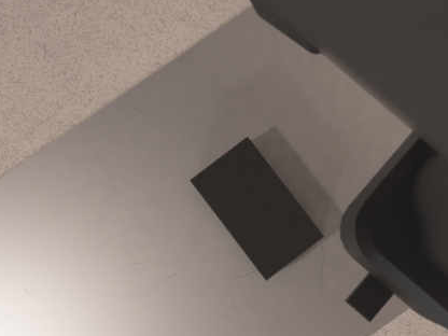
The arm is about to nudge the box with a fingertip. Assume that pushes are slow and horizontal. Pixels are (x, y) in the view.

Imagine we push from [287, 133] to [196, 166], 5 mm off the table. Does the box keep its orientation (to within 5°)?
No.
